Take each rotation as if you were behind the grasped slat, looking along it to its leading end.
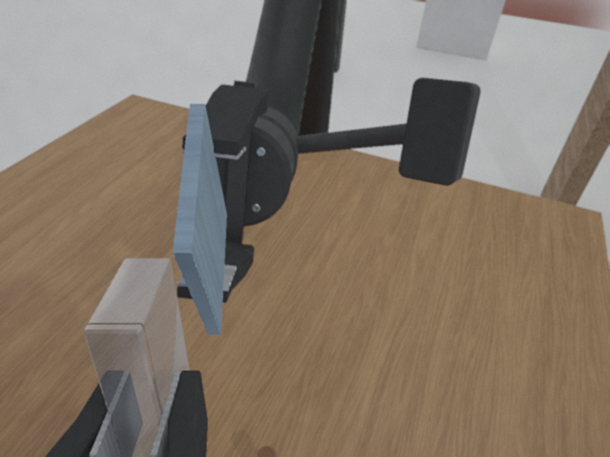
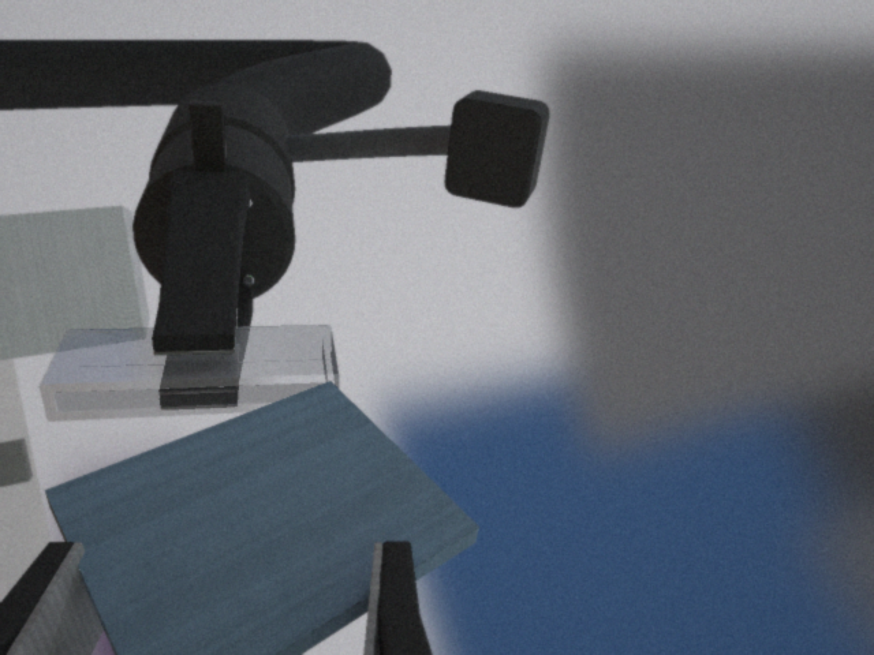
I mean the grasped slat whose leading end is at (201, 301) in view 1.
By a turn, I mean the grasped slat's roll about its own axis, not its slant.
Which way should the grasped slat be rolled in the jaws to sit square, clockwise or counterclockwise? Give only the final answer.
Counterclockwise

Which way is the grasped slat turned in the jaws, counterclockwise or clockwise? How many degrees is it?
Clockwise, 9 deg
